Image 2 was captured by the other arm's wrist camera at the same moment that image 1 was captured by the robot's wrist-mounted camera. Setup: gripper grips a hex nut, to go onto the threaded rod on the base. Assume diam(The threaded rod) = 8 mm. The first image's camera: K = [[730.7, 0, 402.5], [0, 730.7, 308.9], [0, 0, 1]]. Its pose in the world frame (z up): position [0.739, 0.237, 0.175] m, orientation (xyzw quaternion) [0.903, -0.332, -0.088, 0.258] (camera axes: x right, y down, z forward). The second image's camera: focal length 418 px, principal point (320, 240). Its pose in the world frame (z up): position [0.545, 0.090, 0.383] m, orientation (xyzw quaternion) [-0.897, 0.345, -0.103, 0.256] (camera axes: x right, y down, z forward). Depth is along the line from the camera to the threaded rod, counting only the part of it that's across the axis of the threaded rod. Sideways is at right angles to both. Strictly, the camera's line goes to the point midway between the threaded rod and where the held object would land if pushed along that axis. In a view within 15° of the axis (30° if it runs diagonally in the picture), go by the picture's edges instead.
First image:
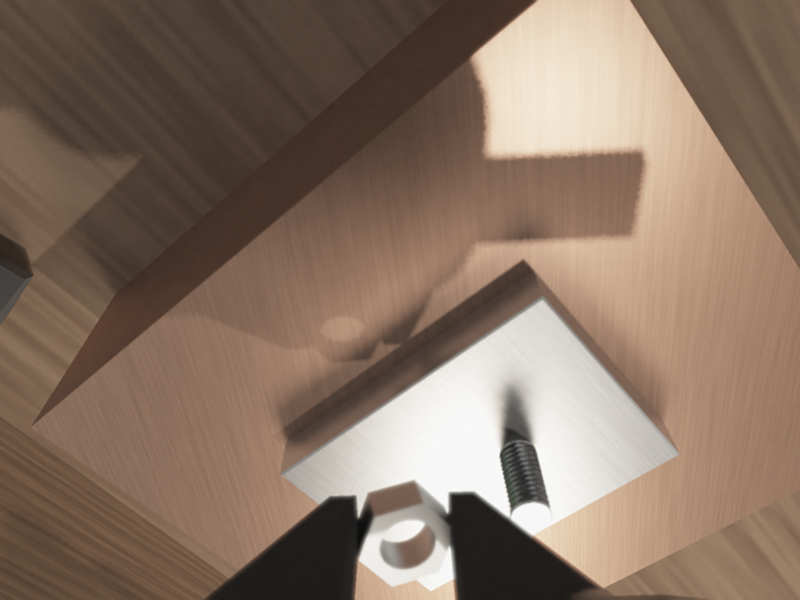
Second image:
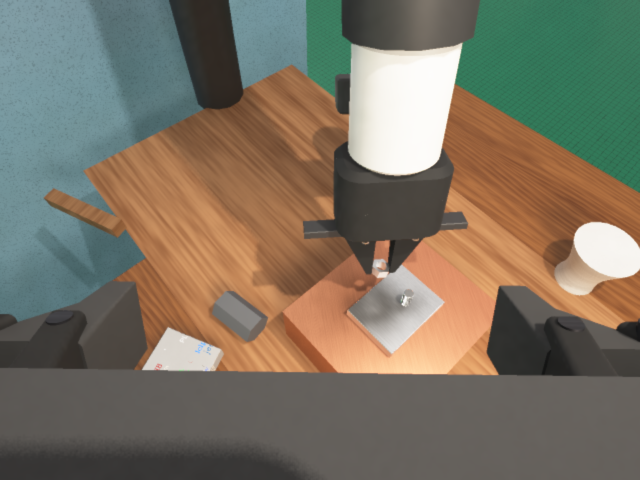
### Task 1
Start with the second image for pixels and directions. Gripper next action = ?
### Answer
Swing the hex nut's rear end 4.5 degrees left and 15.3 degrees closer to the camera, pivoting on its leading end. Shift the hex nut 27.6 mm right and 2.5 mm closer to the camera. Then push it straight on.
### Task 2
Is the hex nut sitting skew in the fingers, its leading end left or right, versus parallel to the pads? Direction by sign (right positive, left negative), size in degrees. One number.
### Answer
-11.0
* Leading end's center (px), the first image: (399, 518)
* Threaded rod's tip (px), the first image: (531, 517)
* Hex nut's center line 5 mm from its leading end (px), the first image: (405, 538)
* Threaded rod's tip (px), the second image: (409, 293)
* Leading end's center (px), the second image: (378, 271)
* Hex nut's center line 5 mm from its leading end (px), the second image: (380, 267)
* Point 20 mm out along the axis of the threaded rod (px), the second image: (414, 282)
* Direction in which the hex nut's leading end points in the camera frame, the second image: [-0.18, 0.69, 0.70]
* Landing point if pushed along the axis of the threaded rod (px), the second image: (376, 278)
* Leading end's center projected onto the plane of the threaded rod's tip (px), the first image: (398, 462)
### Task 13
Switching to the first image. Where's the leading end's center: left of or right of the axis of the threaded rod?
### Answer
Left
